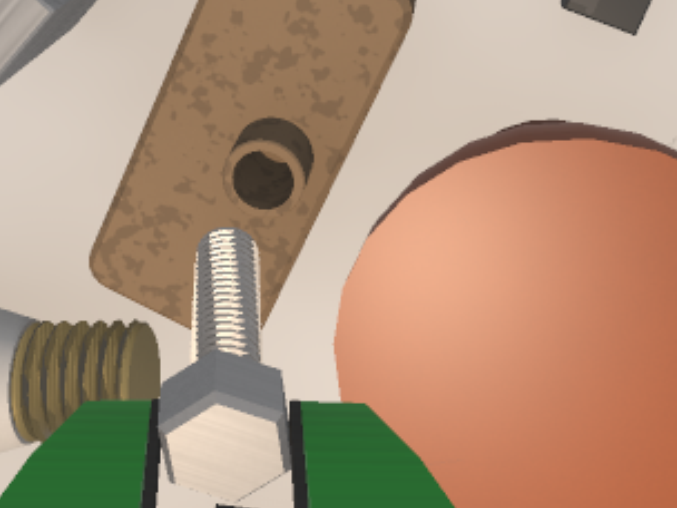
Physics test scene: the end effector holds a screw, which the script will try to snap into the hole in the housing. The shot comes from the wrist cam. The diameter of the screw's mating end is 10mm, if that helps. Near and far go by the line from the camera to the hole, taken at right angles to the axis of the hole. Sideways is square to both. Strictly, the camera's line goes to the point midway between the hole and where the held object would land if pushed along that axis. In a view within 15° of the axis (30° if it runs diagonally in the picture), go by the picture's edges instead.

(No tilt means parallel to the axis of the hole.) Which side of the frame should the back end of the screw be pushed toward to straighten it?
Left
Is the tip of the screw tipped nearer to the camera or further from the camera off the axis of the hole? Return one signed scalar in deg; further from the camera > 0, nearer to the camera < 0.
-4
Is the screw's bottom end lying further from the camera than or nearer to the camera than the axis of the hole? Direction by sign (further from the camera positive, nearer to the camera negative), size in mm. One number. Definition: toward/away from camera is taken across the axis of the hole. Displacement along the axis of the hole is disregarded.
-0.9
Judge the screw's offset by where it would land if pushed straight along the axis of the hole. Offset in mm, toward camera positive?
0.9 mm
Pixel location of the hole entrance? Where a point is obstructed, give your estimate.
[262, 180]
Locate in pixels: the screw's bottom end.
[227, 251]
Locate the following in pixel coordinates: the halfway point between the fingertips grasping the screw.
[225, 411]
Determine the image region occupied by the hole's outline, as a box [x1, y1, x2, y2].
[232, 150, 293, 209]
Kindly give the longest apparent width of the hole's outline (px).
63 px
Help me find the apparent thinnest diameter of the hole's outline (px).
57 px
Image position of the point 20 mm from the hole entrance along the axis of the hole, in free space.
[242, 226]
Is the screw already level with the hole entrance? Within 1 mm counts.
No
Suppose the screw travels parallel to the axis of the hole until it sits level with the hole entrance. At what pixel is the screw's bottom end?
[261, 174]
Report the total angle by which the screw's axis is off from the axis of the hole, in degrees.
14°
